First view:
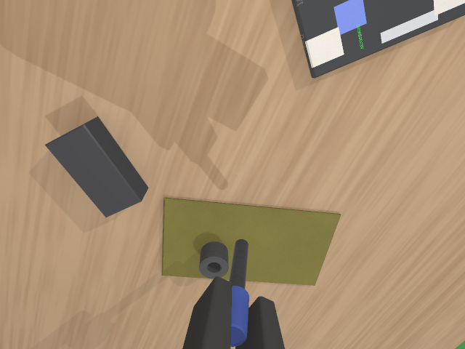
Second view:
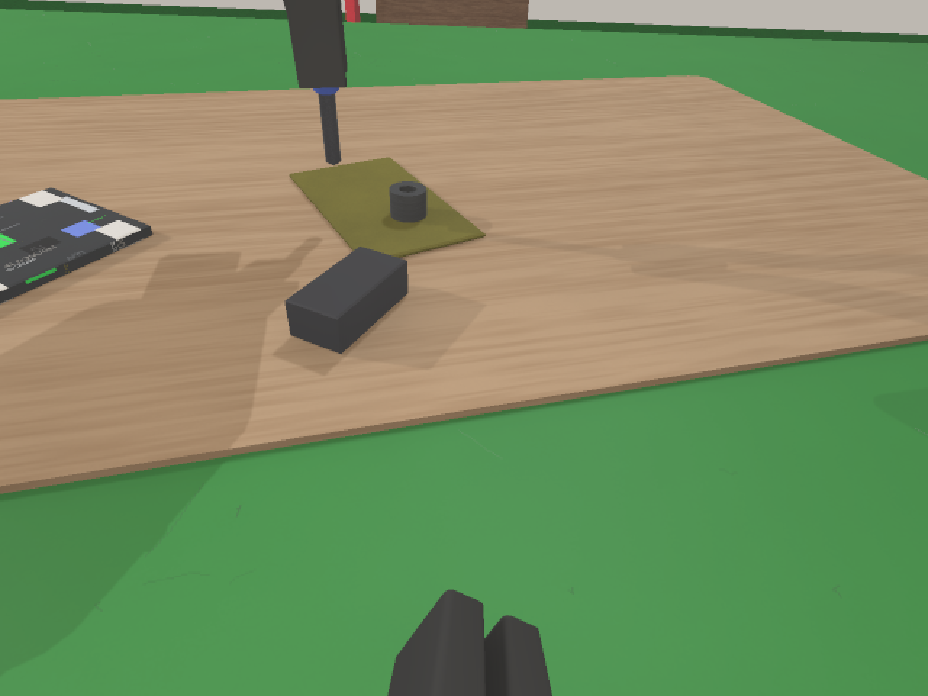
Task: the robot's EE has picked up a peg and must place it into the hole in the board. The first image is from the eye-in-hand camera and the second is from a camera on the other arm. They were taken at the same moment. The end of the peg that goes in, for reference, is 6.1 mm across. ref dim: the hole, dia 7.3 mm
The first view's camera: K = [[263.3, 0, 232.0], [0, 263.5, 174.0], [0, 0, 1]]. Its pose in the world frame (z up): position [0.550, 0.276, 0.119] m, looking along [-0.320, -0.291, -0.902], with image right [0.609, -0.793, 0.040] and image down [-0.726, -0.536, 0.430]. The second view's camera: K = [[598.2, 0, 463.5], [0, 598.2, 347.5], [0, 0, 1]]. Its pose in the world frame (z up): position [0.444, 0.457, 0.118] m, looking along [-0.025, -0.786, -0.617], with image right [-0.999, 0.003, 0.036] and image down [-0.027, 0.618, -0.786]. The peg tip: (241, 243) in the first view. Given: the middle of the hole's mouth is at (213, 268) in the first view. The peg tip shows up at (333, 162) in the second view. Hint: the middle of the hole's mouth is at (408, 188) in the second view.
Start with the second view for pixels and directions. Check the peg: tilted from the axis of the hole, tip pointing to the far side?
yes

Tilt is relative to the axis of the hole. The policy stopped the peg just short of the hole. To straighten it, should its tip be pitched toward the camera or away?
Its tip should be pitched toward the camera.

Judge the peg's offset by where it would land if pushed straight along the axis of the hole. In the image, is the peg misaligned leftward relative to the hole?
Yes

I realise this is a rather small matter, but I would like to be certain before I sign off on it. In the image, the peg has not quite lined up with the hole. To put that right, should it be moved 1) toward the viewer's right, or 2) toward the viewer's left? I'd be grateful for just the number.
1
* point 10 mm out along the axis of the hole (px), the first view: (213, 283)
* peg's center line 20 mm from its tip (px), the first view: (238, 276)
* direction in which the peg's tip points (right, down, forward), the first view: [0.11, -0.36, 0.93]
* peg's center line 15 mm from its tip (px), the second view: (330, 126)
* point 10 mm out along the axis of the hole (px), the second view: (407, 165)
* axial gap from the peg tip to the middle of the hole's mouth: 12.5 mm
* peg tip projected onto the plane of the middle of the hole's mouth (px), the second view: (336, 191)
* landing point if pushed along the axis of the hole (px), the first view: (240, 226)
